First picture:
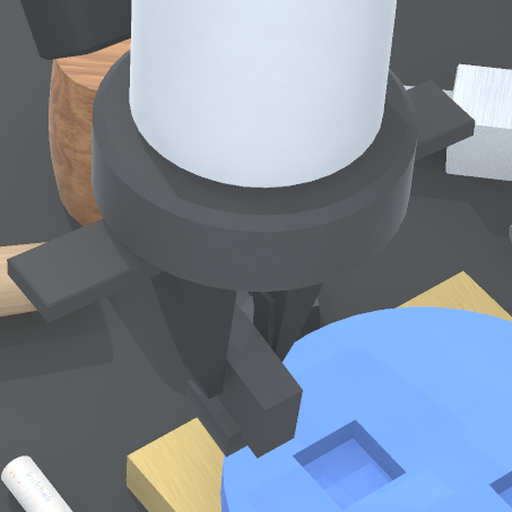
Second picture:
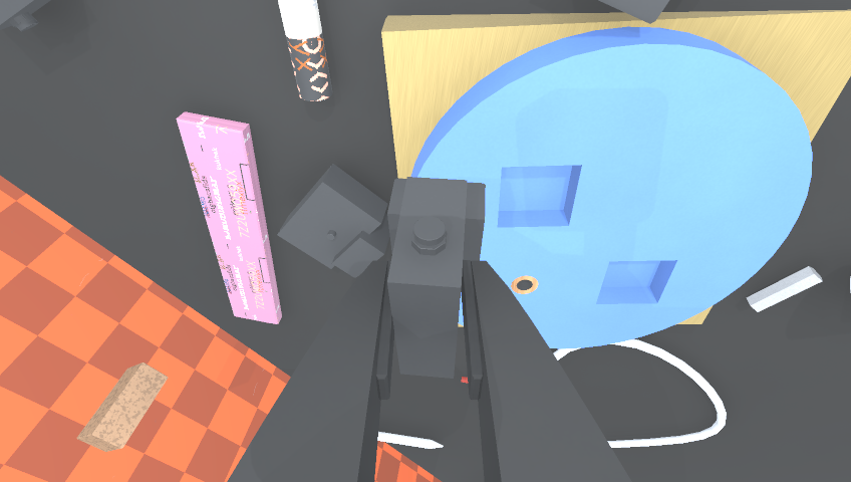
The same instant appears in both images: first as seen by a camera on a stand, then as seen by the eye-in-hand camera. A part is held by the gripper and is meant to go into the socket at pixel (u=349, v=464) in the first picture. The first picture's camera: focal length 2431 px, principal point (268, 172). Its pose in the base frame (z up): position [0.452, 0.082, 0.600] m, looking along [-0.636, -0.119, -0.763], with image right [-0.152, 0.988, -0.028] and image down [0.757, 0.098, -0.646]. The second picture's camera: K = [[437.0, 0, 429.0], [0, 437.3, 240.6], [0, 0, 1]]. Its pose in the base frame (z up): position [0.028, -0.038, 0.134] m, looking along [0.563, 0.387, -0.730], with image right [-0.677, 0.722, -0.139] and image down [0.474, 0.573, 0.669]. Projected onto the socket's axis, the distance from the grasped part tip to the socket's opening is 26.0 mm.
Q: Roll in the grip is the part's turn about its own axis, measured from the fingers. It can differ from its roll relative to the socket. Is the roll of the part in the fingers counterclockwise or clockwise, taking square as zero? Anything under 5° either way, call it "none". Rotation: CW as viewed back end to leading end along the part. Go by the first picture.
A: none
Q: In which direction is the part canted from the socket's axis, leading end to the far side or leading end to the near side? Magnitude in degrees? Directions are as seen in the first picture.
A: 9° to the far side
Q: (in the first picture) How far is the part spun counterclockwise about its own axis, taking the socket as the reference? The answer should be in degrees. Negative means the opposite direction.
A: -3
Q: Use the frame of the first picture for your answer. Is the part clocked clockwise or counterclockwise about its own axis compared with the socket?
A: Clockwise
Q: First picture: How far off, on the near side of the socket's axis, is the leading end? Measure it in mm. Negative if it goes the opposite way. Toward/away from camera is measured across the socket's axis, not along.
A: 7.8
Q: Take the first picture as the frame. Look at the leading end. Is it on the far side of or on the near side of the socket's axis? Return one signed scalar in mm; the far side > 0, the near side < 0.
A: -7.8
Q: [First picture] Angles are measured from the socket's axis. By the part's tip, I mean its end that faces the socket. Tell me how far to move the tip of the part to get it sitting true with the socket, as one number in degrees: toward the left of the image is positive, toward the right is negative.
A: -2°
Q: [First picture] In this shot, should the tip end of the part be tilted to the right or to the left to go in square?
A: It should be tilted to the right.
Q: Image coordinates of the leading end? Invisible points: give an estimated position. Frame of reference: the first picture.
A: (236, 414)
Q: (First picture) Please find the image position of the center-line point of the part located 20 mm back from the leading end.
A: (241, 376)
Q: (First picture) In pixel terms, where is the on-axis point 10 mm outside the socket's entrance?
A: (352, 442)
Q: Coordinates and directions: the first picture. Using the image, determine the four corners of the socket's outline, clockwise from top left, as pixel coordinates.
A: (292, 455), (355, 419), (406, 472), (342, 510)
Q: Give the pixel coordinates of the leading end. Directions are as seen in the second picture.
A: (439, 210)
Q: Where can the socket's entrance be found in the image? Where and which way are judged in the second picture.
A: (537, 198)
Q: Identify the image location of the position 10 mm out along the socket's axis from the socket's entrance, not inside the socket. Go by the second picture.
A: (542, 218)
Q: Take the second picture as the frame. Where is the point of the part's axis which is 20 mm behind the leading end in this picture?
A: (432, 278)
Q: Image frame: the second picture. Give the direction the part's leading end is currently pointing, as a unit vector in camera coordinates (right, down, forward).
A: [0.09, -0.76, 0.64]
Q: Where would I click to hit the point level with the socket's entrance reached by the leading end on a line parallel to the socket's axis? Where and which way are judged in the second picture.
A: (440, 153)
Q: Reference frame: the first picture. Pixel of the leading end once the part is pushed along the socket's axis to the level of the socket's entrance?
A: (231, 472)
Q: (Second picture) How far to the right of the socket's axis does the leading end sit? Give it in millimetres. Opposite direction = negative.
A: -26.2
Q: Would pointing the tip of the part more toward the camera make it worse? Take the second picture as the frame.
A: Yes
